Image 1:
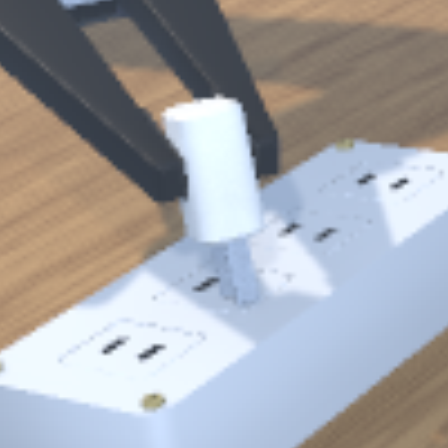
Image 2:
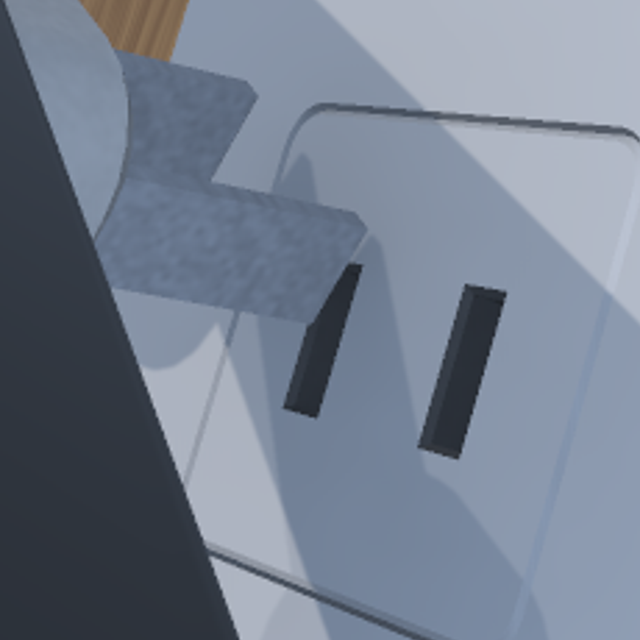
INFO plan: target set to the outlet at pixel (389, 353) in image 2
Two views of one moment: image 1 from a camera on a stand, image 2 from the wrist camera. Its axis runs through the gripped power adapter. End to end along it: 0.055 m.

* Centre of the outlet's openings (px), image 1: (224, 287)
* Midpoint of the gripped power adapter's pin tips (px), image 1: (240, 298)
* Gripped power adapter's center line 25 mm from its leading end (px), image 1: (222, 211)
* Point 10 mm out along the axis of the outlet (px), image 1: (217, 255)
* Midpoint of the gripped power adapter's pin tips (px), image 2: (283, 199)
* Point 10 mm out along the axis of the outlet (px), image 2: (225, 295)
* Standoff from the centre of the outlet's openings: 1.5 mm
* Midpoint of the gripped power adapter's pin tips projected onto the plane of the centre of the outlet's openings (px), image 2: (306, 208)
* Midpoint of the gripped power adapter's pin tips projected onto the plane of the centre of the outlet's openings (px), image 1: (241, 303)

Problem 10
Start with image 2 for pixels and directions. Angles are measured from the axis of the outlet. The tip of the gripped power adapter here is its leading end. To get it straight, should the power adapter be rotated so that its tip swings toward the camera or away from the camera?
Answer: Toward the camera

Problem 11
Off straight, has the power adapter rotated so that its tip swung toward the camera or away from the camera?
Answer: Away from the camera

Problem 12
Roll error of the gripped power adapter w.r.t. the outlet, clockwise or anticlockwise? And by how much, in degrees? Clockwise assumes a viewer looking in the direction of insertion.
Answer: 29° clockwise

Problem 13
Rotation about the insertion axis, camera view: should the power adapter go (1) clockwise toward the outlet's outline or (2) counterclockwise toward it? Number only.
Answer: 2

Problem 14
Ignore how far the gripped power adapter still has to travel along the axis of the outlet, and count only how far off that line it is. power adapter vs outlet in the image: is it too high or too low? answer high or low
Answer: high

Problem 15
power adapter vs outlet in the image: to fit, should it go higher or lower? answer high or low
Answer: low

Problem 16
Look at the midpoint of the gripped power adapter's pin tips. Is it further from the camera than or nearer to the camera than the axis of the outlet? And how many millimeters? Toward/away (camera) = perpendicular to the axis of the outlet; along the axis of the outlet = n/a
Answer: 12.2 mm further

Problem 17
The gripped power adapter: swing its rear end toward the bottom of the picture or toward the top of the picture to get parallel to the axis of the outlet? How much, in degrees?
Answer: 7° up

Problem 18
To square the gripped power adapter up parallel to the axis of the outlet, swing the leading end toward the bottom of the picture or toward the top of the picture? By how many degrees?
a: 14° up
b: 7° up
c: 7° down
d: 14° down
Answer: c

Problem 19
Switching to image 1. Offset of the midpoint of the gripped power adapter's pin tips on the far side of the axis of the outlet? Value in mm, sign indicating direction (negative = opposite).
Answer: -12.9

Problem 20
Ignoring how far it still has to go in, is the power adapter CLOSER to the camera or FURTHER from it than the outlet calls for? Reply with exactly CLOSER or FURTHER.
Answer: CLOSER
